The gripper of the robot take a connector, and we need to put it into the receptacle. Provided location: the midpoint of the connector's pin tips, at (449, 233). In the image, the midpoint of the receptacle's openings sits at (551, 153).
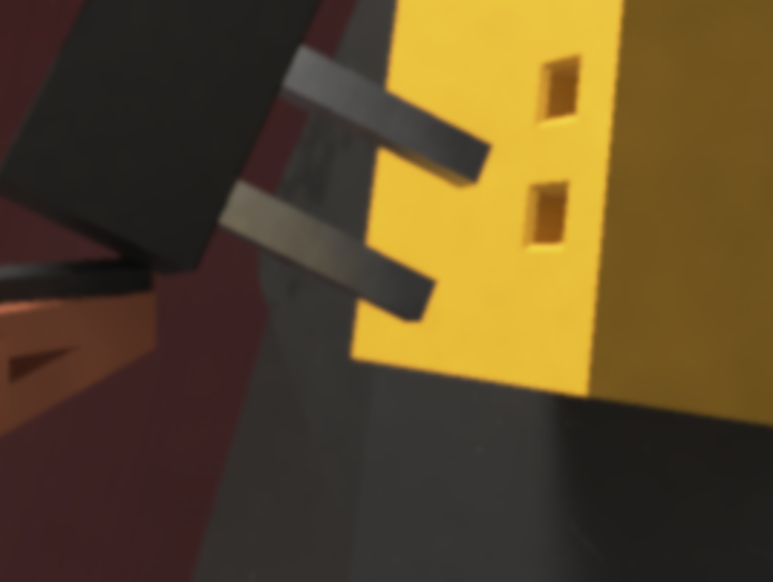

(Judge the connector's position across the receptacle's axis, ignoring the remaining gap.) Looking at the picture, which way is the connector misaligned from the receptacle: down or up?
Down
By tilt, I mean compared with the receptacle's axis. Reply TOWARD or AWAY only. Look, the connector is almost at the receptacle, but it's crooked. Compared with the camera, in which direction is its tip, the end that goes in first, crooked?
TOWARD
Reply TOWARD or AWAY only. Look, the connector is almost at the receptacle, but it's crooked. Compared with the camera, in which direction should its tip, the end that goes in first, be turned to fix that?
AWAY
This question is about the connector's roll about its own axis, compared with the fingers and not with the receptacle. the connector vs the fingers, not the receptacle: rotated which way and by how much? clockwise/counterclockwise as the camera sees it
counterclockwise, 12°
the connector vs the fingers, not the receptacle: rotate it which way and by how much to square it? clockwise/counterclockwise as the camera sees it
clockwise, 12°
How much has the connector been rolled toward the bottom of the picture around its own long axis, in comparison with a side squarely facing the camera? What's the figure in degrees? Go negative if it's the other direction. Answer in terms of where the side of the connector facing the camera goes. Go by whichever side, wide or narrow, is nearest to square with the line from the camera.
-13
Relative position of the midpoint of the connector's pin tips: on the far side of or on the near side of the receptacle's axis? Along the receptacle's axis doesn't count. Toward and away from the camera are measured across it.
Near side
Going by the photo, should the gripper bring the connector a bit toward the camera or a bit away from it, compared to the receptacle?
A bit away from the camera, 10.9 mm.
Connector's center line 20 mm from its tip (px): (229, 122)
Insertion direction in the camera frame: [0.92, 0.21, 0.33]
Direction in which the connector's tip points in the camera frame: [0.88, 0.45, 0.11]
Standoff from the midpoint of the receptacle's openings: 15.3 mm
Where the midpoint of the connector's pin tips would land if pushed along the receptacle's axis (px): (604, 264)
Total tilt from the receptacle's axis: 19°
